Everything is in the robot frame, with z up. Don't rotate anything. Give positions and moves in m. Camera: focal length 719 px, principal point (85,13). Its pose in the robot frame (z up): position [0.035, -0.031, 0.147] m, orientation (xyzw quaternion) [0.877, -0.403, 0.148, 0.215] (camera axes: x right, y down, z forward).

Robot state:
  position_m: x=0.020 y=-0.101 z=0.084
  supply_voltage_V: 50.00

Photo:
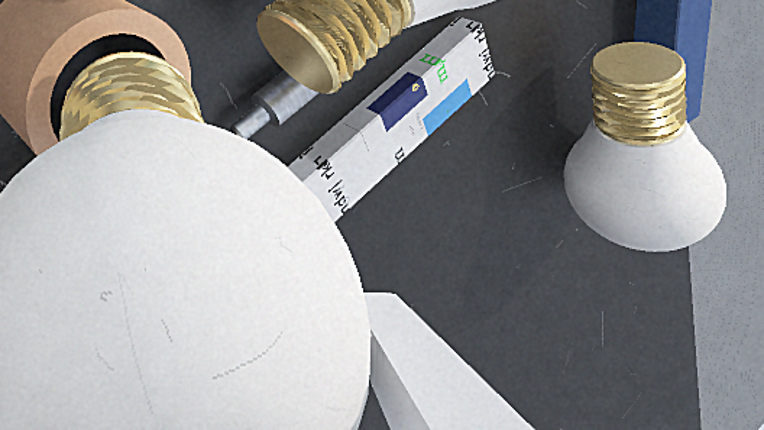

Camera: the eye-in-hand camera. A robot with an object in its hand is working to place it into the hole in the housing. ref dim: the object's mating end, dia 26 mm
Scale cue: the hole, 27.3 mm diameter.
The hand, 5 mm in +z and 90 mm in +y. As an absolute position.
x=0.020 y=-0.011 z=0.089
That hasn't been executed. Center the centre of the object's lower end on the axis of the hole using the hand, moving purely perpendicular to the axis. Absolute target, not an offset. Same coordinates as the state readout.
x=0.020 y=-0.101 z=0.084
